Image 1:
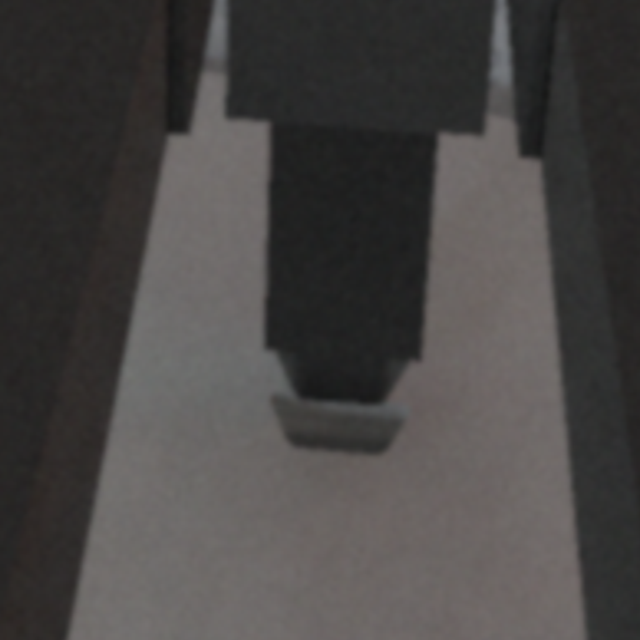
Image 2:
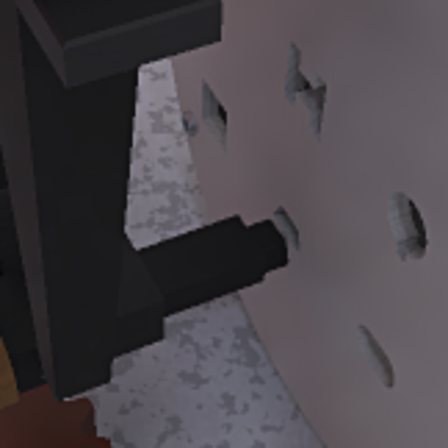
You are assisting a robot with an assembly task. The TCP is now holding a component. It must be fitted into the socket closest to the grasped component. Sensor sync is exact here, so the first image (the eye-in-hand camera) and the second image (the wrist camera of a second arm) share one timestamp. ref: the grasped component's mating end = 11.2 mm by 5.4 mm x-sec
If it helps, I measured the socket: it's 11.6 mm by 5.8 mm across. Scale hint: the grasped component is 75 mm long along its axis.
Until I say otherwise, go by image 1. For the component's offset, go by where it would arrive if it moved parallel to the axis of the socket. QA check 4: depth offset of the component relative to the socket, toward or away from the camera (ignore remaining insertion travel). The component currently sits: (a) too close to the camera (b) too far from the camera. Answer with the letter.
b
